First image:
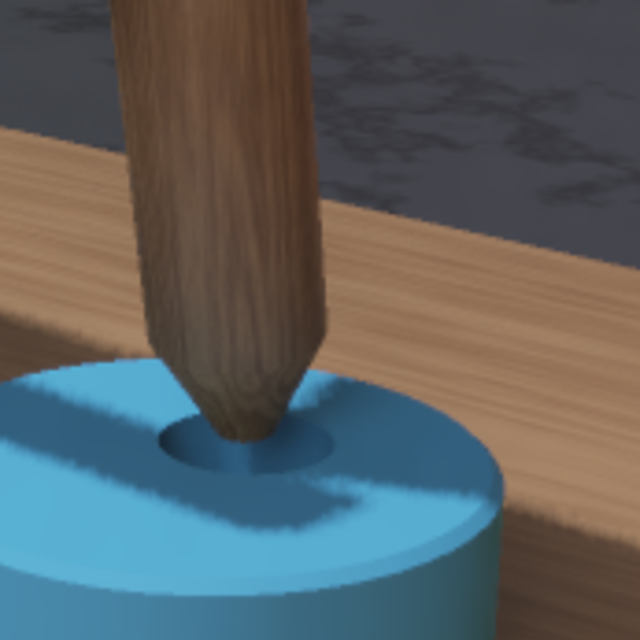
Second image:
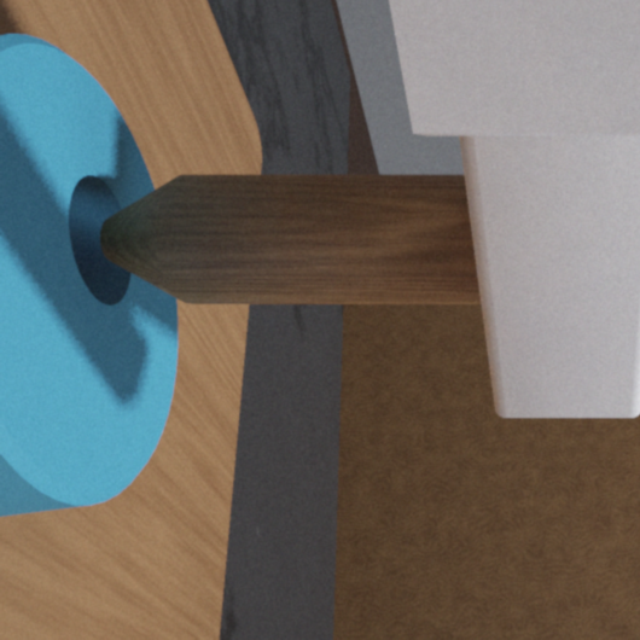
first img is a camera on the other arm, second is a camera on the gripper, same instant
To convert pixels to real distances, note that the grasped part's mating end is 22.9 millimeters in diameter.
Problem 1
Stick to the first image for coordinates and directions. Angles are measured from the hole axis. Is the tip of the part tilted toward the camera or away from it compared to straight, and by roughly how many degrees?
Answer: Away from the camera, 7°

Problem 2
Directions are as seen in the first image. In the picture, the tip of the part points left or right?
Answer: right

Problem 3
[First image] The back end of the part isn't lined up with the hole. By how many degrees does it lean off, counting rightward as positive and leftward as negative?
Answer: -5°
